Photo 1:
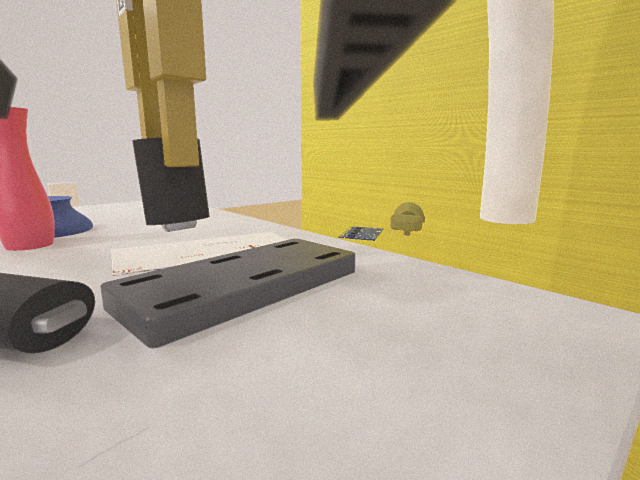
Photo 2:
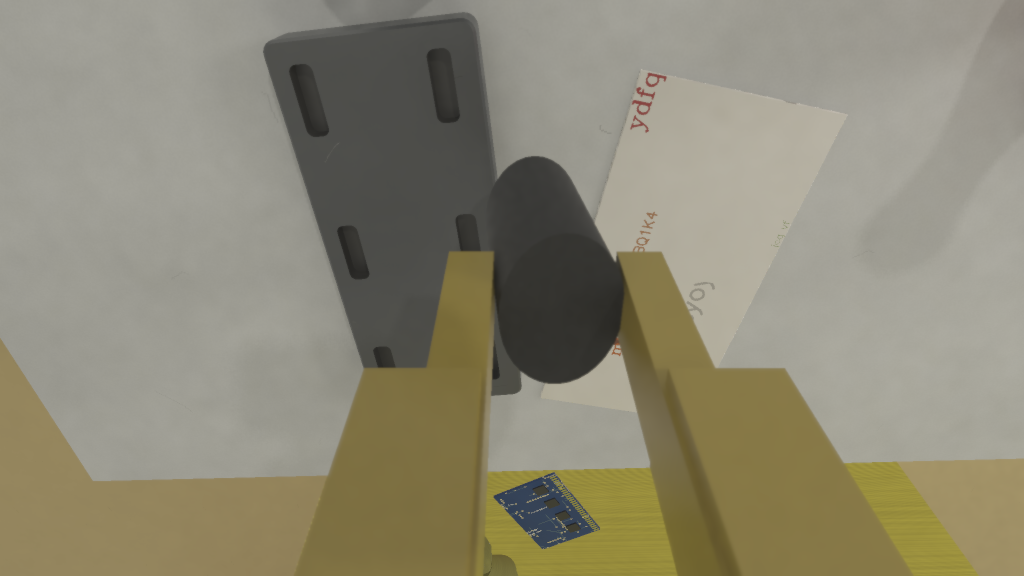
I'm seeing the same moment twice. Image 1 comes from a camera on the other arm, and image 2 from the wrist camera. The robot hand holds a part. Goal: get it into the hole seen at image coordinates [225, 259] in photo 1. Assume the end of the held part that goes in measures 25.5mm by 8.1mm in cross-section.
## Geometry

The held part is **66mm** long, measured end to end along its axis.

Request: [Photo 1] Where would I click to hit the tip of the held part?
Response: (180, 229)
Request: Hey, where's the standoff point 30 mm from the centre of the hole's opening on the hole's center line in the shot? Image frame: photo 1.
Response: (223, 221)
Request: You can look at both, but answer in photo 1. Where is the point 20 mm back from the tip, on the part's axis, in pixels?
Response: (176, 203)
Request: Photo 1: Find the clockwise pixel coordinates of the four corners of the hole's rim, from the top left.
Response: (207, 262), (236, 255), (243, 257), (213, 264)
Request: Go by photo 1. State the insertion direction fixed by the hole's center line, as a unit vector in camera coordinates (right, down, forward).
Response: [-0.01, 0.97, 0.24]
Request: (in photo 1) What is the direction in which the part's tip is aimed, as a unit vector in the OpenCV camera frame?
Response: [0.07, 0.98, 0.19]
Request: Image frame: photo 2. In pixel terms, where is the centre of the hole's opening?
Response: (469, 242)
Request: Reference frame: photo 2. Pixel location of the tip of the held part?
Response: (530, 213)
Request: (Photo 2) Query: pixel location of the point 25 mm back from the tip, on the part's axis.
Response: (540, 244)
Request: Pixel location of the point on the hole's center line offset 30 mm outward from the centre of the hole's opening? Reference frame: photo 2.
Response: (464, 280)
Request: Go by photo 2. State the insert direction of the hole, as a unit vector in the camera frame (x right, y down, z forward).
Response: [0.00, -0.53, 0.85]
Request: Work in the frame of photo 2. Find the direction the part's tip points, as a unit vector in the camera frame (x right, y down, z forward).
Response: [-0.10, -0.51, 0.85]
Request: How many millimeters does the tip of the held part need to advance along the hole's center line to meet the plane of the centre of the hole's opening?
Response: 22.8 mm
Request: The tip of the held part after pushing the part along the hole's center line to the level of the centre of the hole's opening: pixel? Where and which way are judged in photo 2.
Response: (528, 188)
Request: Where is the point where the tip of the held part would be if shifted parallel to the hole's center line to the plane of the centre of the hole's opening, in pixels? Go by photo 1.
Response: (183, 258)
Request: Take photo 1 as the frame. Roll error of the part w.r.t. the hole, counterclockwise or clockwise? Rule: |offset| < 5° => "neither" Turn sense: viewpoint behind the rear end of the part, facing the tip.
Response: Clockwise
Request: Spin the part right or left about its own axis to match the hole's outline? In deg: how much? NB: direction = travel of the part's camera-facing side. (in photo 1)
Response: 6° right
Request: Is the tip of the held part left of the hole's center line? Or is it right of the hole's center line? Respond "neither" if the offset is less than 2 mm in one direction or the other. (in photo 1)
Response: Left
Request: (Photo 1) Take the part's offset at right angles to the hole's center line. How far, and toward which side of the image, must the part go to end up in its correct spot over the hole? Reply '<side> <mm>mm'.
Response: right 31.3mm
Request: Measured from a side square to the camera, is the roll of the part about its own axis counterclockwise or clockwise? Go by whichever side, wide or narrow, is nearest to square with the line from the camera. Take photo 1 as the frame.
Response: Counterclockwise
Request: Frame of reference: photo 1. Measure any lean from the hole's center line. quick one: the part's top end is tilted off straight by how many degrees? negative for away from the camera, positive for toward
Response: -5°
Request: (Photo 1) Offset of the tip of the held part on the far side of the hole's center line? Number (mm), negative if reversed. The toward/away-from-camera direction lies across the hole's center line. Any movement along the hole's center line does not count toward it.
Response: +13.3
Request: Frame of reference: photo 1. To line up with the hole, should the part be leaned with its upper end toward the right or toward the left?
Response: Its upper end should be leaned toward the right.
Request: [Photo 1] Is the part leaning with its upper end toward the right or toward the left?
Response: Its upper end is leaning toward the left.
